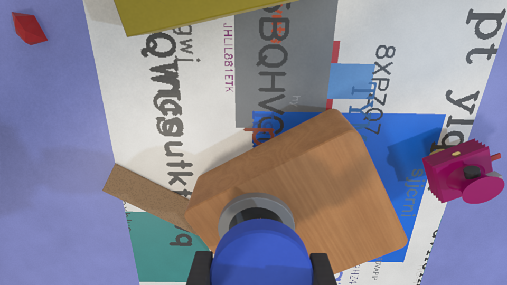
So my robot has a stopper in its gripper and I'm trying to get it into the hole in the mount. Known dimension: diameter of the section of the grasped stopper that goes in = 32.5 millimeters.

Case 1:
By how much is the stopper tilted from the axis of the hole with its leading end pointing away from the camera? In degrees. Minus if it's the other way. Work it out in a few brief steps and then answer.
If it were straight, the stopper would be seen about 42° from end-on
It's seen about 27° from end-on
Its rear end leans 42 - 27 = 15° toward the camera, so its leading end points away from the camera
So: +15
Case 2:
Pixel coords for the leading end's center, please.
[260, 239]
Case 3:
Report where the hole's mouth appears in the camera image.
[256, 230]
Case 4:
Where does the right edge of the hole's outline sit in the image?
[284, 230]
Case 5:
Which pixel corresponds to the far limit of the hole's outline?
[256, 251]
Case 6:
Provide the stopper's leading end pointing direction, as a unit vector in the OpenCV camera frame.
[0.01, -0.14, 0.99]
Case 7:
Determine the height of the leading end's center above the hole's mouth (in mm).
7.7 mm
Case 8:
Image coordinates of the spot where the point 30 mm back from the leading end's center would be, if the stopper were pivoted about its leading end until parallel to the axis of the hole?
[261, 284]
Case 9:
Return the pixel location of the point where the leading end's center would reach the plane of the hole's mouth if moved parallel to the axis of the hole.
[260, 229]
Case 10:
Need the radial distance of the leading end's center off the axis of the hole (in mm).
2.2 mm
